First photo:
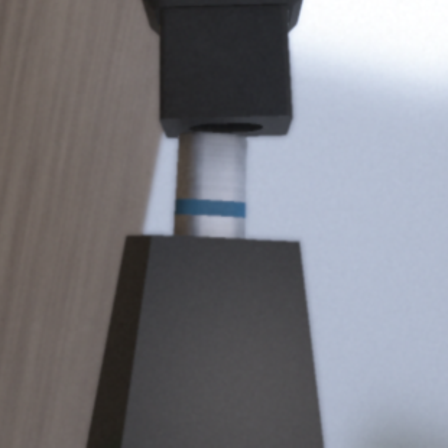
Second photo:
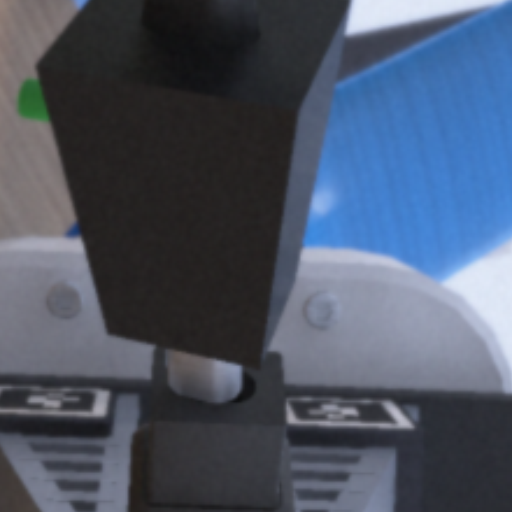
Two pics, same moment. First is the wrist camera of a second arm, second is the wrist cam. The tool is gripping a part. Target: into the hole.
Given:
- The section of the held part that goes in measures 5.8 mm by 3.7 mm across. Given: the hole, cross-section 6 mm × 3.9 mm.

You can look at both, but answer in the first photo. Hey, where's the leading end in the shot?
(213, 135)
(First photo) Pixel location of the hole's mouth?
(226, 128)
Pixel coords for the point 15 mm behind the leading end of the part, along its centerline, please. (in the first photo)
(205, 332)
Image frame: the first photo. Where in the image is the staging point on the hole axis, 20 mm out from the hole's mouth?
(233, 399)
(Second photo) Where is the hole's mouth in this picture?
(218, 384)
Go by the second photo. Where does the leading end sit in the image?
(204, 383)
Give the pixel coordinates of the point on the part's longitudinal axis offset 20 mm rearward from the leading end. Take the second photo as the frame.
(201, 178)
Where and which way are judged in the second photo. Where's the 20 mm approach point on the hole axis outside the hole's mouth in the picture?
(235, 173)
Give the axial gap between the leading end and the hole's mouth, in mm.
0.5
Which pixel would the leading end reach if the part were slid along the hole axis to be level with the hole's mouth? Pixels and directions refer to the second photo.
(204, 388)
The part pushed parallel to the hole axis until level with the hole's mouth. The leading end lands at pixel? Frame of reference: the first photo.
(213, 129)
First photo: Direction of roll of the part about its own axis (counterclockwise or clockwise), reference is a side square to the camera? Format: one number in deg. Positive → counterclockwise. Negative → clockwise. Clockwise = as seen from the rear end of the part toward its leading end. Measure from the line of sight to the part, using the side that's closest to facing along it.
-16.8
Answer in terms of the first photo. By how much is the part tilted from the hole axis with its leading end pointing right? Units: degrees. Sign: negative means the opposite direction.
3.5
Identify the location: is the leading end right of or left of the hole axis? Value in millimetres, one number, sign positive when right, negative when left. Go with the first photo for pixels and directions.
-1.1
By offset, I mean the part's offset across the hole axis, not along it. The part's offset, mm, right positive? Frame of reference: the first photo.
-1.1 mm
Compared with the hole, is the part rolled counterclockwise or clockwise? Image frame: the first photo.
clockwise
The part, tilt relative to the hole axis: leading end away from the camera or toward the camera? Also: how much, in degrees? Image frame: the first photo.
2.7° toward
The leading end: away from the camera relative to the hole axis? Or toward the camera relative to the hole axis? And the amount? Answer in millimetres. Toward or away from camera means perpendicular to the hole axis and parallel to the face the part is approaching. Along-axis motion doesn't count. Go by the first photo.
0.5 mm away
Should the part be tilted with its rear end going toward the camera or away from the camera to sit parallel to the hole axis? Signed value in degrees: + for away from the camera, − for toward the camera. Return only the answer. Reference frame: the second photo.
2.9
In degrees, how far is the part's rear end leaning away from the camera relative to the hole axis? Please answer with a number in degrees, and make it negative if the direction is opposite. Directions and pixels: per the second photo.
-2.9
